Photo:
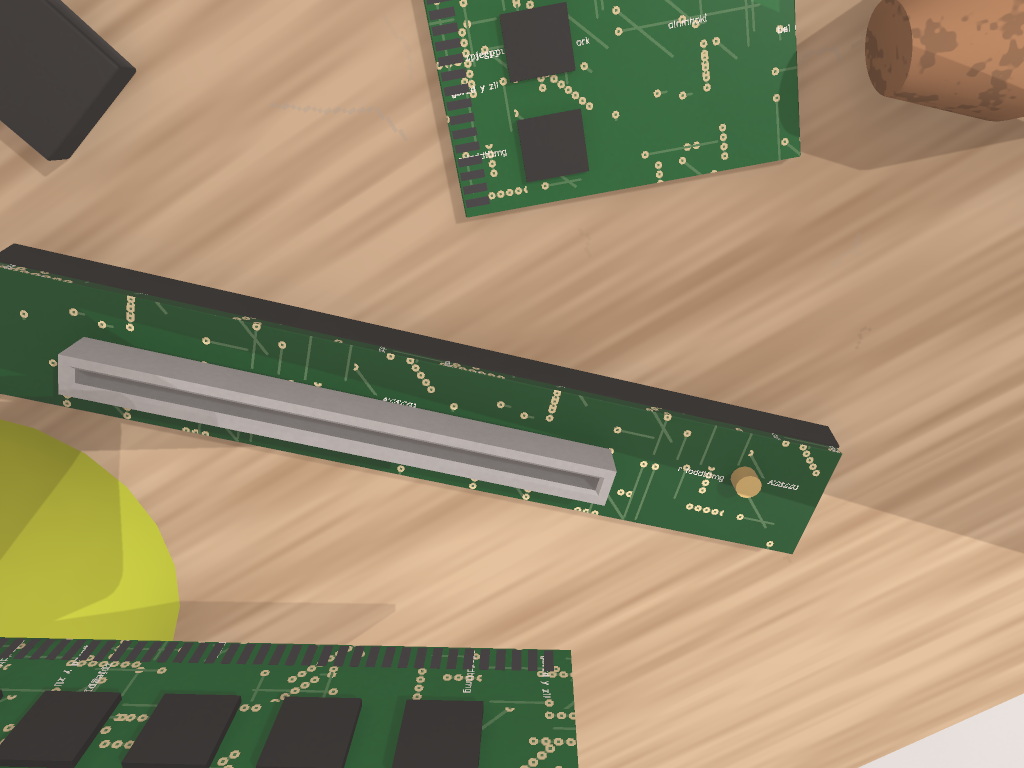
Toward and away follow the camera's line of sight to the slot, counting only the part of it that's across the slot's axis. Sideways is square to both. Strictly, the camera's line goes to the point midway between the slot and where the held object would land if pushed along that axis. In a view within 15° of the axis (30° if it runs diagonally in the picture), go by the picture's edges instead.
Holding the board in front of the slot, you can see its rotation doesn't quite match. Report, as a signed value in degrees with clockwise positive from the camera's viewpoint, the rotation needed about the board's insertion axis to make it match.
+14 degrees
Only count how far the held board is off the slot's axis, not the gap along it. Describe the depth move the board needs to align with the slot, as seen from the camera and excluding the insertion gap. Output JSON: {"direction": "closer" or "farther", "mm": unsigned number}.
{"direction": "closer", "mm": 19}
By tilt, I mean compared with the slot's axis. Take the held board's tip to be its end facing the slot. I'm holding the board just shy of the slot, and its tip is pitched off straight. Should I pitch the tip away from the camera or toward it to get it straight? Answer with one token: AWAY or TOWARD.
TOWARD
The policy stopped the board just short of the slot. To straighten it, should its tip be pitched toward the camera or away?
Its tip should be pitched toward the camera.
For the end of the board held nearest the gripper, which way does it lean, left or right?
left
